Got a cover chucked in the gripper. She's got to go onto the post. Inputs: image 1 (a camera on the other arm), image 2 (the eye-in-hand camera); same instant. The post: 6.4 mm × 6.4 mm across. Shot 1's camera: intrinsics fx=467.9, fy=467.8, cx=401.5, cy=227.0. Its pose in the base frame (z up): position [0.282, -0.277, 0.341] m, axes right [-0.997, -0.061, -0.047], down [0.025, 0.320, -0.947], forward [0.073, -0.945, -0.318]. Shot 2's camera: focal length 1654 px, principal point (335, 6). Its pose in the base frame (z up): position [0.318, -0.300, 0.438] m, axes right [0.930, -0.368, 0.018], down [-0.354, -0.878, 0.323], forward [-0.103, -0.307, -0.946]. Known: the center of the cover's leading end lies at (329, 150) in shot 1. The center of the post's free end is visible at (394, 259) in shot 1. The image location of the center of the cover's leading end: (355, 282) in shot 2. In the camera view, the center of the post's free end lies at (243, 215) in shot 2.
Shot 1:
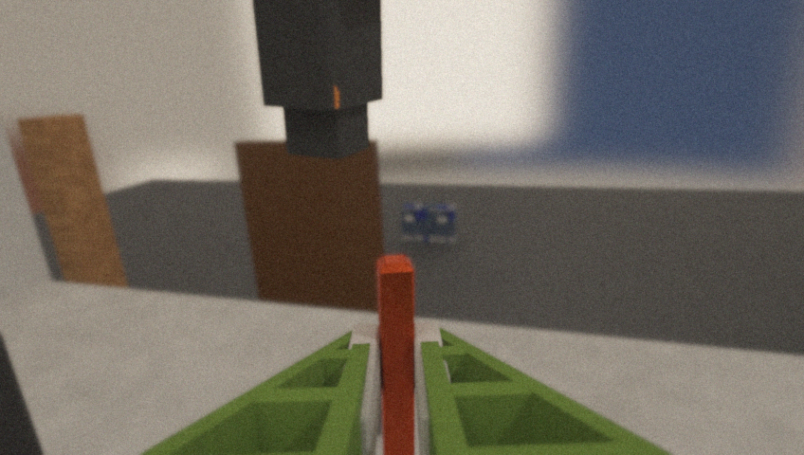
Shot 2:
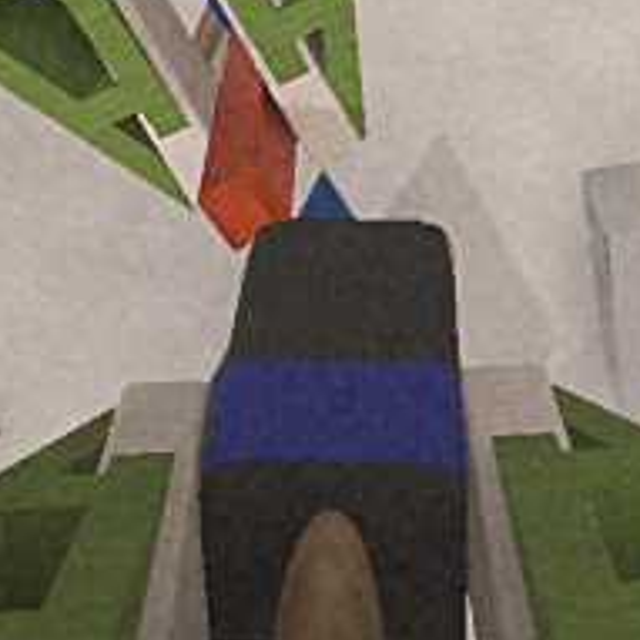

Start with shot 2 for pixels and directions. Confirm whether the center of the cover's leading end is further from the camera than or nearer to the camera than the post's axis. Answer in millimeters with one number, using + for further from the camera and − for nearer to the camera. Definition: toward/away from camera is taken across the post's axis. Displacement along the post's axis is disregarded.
-5.6

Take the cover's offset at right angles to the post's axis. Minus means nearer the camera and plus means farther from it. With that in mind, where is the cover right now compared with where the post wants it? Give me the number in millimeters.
-5.6 mm

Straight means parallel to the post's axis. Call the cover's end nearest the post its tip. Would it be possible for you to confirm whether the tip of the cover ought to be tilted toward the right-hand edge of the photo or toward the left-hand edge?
It ought to be tilted toward the left-hand edge.
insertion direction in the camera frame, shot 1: [0.01, 0.95, 0.31]
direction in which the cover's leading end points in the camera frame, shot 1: [0.00, 0.93, 0.36]
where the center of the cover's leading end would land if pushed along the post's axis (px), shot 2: (355, 164)
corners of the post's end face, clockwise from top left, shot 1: (380, 255), (405, 253), (409, 263), (383, 264)

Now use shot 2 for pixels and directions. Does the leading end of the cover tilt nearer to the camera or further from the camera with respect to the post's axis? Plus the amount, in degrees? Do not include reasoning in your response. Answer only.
further, 2.4 degrees

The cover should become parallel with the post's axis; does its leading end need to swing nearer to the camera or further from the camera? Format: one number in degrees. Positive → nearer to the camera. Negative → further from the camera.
+2.4
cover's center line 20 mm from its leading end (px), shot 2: (346, 428)

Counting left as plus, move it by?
9.3 mm

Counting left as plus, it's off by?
-9.3 mm
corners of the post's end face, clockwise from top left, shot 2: (204, 208), (250, 180), (282, 223), (236, 250)
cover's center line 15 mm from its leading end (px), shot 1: (323, 57)
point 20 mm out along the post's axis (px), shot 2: (226, 337)
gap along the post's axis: 20.3 mm
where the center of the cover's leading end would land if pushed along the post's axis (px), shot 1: (336, 260)

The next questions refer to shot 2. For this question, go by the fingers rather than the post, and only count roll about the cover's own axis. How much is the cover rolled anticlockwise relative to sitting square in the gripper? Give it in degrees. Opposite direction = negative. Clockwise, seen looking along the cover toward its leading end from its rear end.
-2.1

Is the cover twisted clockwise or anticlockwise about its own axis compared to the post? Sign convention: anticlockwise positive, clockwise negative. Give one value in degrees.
-32.5

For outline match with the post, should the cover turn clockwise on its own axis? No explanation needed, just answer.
no
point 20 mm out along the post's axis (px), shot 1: (392, 151)
